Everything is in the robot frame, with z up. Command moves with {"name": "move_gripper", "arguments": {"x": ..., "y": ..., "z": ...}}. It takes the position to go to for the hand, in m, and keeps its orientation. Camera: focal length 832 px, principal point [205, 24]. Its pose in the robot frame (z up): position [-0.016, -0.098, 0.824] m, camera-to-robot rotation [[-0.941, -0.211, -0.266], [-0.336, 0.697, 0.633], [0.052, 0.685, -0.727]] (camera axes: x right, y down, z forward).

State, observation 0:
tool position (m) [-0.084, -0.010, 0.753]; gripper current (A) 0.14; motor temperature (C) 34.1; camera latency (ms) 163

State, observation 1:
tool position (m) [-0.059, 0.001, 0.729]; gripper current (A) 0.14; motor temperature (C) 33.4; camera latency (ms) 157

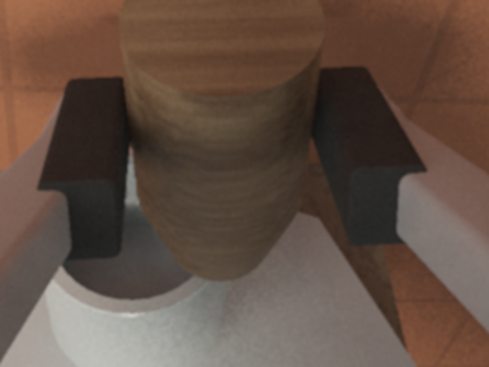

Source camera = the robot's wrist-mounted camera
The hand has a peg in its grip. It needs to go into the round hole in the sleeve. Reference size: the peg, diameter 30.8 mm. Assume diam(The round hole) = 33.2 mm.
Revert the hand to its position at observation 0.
{"name": "move_gripper", "arguments": {"x": -0.084, "y": -0.010, "z": 0.753}}
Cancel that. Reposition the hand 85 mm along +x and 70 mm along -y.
{"name": "move_gripper", "arguments": {"x": 0.026, "y": -0.069, "z": 0.729}}
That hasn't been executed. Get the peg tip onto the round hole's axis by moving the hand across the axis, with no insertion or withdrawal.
{"name": "move_gripper", "arguments": {"x": -0.043, "y": 0.006, "z": 0.725}}
